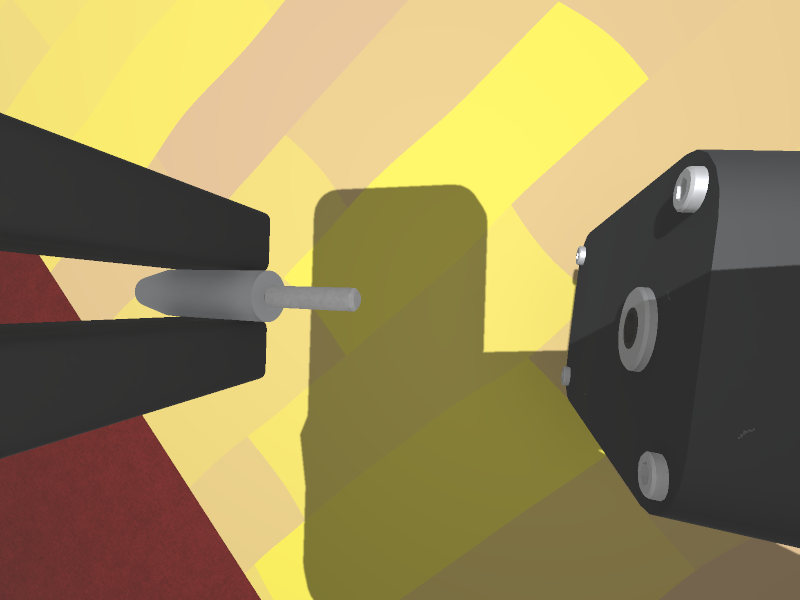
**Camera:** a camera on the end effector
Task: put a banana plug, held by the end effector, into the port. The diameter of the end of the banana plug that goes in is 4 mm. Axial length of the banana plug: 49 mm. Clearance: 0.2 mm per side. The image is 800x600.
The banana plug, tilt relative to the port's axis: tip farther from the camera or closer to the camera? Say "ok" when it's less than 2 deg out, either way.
Closer
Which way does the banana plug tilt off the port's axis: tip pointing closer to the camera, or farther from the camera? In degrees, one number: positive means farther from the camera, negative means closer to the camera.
-6
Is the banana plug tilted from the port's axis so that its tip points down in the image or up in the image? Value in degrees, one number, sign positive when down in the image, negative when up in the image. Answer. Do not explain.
-4
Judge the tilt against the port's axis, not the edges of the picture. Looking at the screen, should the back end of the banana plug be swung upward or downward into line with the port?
upward
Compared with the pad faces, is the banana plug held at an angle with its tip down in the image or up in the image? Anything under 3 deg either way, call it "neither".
neither
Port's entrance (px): (630, 328)
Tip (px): (357, 299)
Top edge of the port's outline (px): (632, 313)
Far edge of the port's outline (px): (625, 327)
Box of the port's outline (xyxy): [625, 313, 635, 343]
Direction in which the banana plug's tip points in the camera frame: [0.94, 0.04, -0.35]
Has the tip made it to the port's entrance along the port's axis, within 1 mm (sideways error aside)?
No
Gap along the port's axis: 41.6 mm
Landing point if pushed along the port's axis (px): (631, 333)
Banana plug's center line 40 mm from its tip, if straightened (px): (164, 275)
